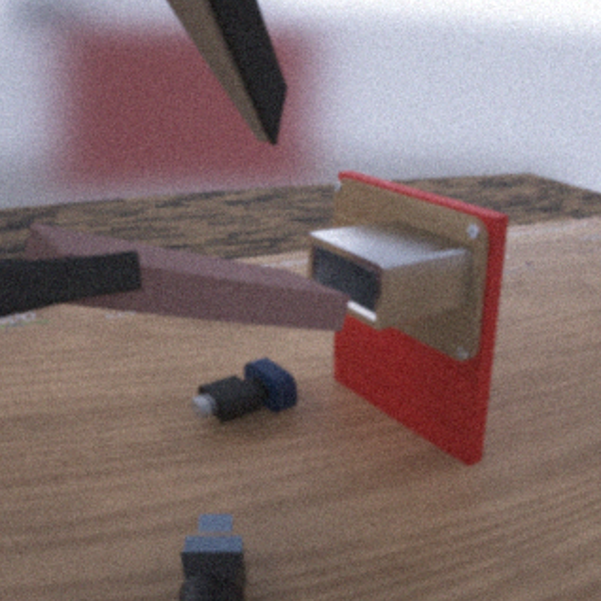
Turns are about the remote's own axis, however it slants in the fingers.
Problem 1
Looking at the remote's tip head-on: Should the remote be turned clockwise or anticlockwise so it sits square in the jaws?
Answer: Clockwise
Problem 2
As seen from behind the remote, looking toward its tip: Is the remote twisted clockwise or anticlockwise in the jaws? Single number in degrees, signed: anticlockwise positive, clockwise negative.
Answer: -13
